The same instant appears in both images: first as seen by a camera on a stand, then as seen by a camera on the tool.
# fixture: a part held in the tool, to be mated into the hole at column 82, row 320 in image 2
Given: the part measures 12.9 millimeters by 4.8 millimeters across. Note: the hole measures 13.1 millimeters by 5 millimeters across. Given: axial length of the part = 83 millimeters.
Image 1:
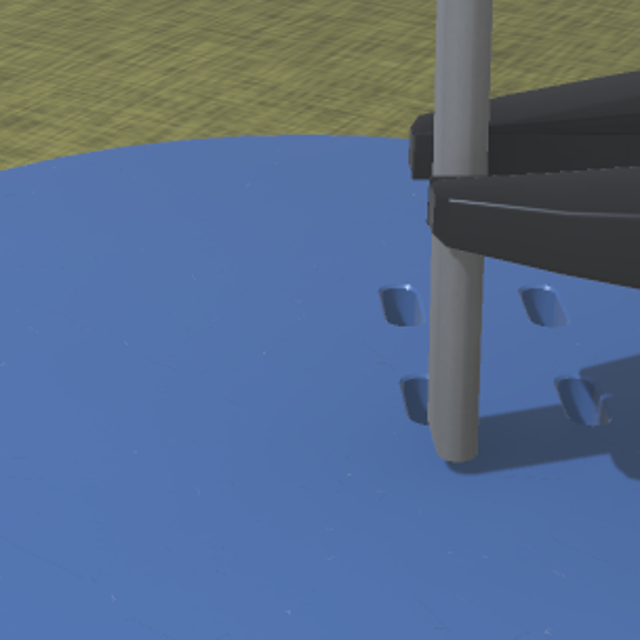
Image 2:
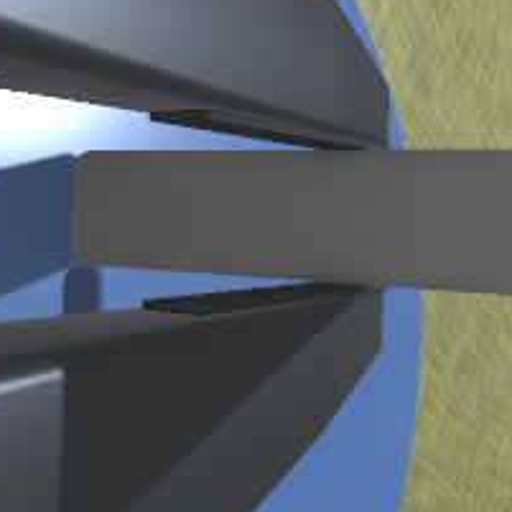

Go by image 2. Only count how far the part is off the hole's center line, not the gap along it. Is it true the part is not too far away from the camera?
Yes
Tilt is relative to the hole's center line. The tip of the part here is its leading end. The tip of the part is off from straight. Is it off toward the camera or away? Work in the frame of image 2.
toward
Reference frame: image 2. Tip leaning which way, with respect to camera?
Toward the camera.
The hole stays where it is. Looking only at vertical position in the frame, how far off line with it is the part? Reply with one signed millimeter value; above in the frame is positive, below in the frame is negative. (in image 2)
+12.7 mm
